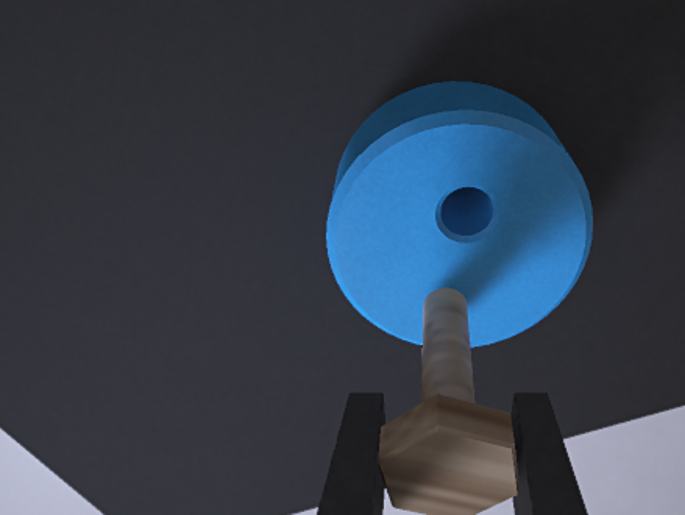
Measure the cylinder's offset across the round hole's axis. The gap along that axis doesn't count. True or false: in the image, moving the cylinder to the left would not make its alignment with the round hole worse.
False
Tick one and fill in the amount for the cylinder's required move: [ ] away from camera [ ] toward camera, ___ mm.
Toward camera, 18.6 mm
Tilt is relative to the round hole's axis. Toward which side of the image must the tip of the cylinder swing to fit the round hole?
Left
